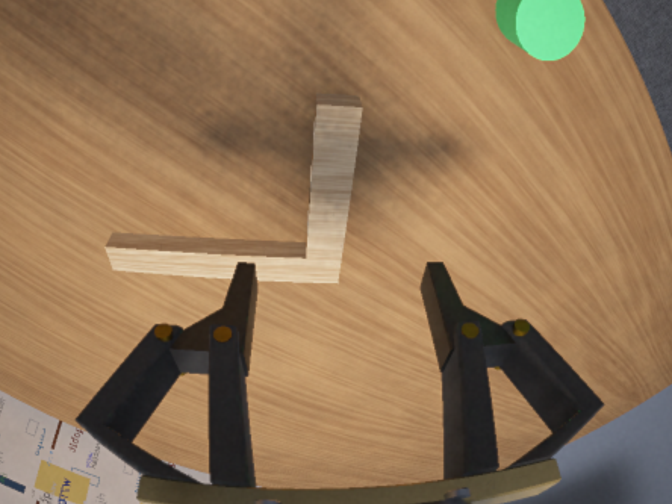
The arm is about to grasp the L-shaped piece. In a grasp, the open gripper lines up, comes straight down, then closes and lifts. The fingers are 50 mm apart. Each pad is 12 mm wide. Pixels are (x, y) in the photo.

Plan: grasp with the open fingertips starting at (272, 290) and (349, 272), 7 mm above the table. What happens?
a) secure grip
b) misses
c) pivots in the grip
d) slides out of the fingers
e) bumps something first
d
